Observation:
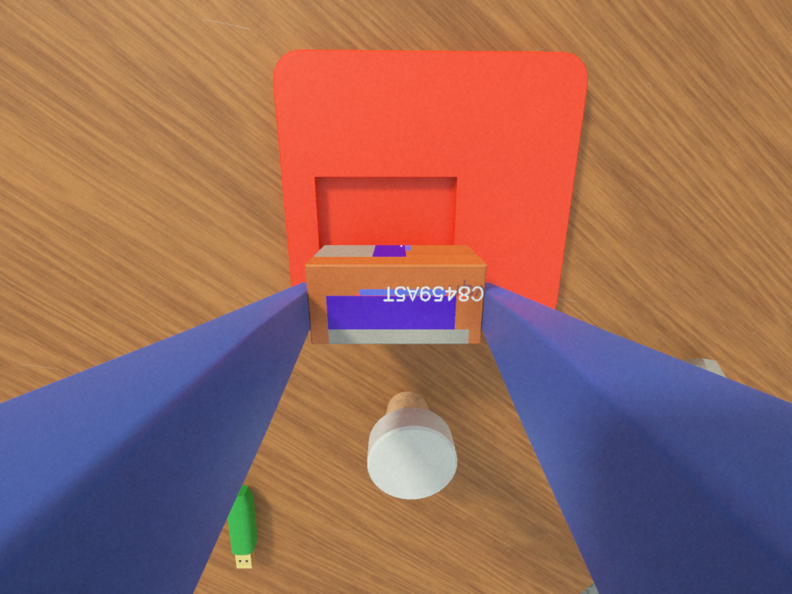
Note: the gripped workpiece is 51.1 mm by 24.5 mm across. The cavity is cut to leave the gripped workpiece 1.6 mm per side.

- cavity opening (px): [386, 214]
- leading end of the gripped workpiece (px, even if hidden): [396, 277]
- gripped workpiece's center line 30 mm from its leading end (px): [396, 304]
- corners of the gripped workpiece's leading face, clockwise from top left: [326, 246], [465, 246], [461, 307], [330, 307]
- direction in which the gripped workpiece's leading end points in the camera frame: [0.00, -0.32, 0.95]
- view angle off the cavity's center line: 5°
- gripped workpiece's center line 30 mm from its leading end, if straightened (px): [398, 303]
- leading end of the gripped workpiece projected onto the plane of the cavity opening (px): [395, 268]
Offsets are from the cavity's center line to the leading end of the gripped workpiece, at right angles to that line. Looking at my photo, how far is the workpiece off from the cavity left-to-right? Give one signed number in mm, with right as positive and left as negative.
+3.3 mm
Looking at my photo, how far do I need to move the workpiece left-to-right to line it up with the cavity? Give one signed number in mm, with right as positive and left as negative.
-3.3 mm
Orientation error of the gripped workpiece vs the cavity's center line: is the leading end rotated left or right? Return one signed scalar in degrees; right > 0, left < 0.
1
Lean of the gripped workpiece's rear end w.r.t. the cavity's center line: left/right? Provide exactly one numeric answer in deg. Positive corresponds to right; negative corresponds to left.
-1
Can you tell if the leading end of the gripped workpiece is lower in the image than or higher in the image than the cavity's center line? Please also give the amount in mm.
lower, 21.8 mm
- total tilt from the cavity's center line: 2°
